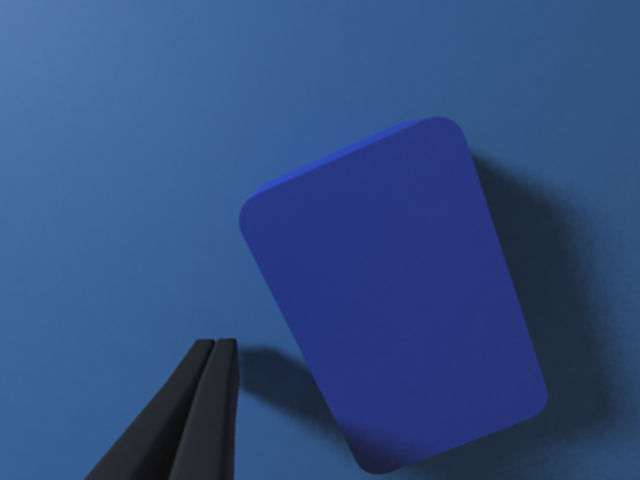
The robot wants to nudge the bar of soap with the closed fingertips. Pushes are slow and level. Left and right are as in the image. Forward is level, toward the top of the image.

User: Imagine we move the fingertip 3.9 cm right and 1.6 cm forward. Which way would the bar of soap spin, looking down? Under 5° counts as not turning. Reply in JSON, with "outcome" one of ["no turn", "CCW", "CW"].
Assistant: {"outcome": "no turn"}

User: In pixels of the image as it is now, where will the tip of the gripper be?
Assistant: [353, 307]

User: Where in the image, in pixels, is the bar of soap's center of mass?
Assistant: [394, 297]
